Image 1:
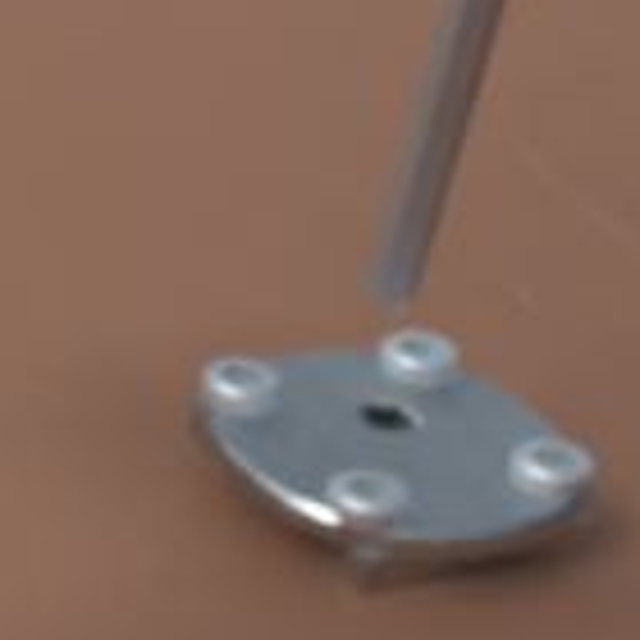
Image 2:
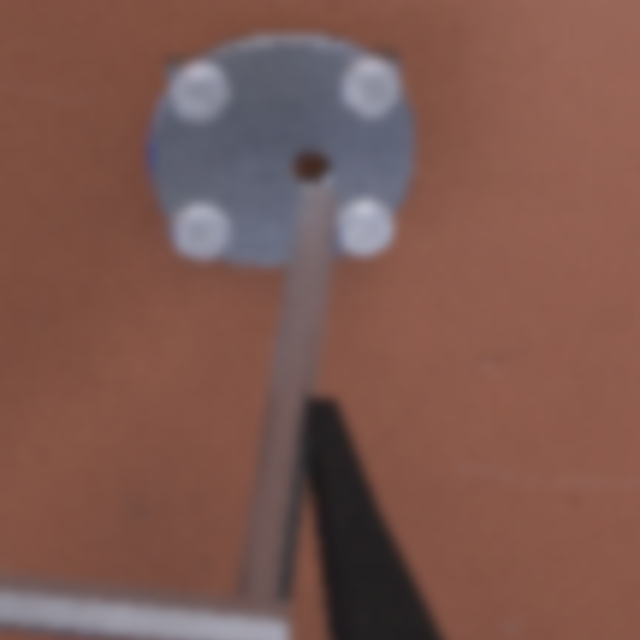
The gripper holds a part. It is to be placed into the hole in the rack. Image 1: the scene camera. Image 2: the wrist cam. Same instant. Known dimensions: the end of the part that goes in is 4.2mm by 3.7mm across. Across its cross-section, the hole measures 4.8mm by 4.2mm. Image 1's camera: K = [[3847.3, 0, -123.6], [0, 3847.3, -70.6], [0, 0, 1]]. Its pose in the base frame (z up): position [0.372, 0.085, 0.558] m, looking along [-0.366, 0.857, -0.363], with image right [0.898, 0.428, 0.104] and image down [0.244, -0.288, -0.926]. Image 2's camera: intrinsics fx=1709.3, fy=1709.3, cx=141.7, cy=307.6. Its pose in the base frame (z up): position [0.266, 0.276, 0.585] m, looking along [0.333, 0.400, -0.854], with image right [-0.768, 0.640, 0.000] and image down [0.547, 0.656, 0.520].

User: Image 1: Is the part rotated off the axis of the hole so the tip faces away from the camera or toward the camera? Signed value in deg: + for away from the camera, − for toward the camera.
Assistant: +7

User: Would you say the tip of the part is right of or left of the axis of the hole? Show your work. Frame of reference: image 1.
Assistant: Tip at (388, 294), hole at (388, 414)
Gap along the axis ≈ 11.1 mm
Pushed straight in, it lands at (366, 419)
Its miss has a component of 20.2 px left
Scale that way ≈ 12.72 px/mm
Offset = 20.2 / 12.72 = 1.6 mm
Answer: left

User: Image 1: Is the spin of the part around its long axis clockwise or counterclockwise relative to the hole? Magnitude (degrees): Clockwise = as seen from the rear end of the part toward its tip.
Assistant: Can't tell exactly from this view: somewhere between 34° clockwise and 4° counterclockwise. I'd look again from closer, or from another side.

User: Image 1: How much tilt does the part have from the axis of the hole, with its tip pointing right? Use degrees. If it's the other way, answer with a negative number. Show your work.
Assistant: Tip at (388, 294)
20 mm back along its center line: (452, 80)
If it were straight, that would be at (428, 61)
The difference has a component of 27.5 px right
At about 13.29 px/mm, that's 27.5 / 13.29 = 2.1 mm
Its rear end leans asin(2.1 / 20) = 6° that way, so its tip points left
Answer: -6

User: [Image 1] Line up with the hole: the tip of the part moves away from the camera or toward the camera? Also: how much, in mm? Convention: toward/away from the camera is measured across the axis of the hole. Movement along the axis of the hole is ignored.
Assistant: away, 1.5 mm

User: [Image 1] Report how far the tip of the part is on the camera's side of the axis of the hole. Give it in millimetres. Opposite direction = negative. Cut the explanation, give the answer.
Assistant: +1.5
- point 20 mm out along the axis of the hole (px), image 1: (427, 188)
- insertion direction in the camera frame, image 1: [-0.10, 0.93, 0.36]
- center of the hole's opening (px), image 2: (312, 170)
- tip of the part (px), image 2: (319, 199)
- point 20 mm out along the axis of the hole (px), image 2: (328, 259)
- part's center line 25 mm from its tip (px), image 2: (301, 327)
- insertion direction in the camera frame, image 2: [0.00, -0.52, 0.85]
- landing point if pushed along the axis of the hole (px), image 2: (310, 152)
